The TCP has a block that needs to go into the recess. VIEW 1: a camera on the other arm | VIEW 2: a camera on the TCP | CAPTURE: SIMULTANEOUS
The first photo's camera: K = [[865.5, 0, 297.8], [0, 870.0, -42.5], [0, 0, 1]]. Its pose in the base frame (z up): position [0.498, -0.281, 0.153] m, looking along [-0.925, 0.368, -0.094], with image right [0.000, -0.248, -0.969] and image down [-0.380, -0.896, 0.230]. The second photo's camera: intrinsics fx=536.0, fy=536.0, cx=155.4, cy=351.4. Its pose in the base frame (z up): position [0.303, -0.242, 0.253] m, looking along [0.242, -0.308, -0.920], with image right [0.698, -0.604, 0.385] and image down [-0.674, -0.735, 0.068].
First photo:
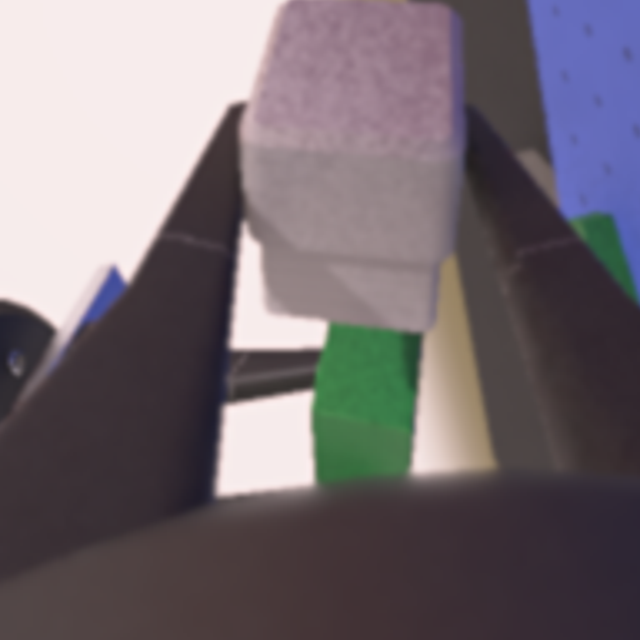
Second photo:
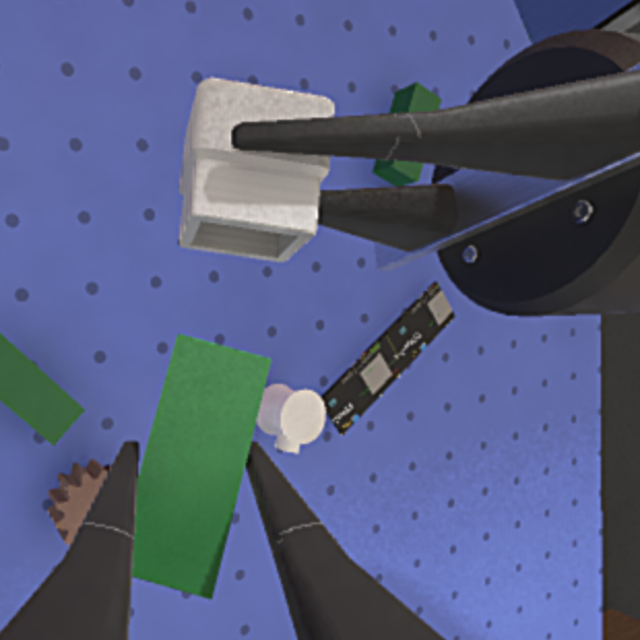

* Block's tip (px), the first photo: [371, 353]
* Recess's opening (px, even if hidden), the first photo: [356, 241]
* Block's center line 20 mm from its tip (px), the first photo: [370, 412]
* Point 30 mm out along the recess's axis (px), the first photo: [353, 374]
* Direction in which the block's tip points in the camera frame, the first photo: [-0.04, -0.79, -0.61]
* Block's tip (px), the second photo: [220, 350]
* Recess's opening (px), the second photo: [241, 240]
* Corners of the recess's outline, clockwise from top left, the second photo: [201, 221], [299, 236], [276, 258], [190, 245]
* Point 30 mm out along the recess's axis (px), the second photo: [228, 365]
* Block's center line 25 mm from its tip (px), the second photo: [193, 454]
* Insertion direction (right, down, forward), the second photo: [0.13, -0.98, 0.13]
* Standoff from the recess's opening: 26.5 mm
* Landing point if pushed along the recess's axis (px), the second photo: [232, 243]
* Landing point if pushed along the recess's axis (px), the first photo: [375, 234]
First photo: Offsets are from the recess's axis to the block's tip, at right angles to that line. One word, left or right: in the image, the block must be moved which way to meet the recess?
left
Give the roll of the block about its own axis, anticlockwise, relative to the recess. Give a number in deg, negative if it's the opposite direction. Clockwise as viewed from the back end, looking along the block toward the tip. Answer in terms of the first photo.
4
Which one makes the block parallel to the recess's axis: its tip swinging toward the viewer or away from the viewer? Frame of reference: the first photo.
Away
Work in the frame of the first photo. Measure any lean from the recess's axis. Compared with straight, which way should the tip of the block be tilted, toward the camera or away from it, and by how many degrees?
Away from the camera, 8°
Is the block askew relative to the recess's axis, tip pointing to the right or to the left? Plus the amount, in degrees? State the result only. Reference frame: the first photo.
1° left
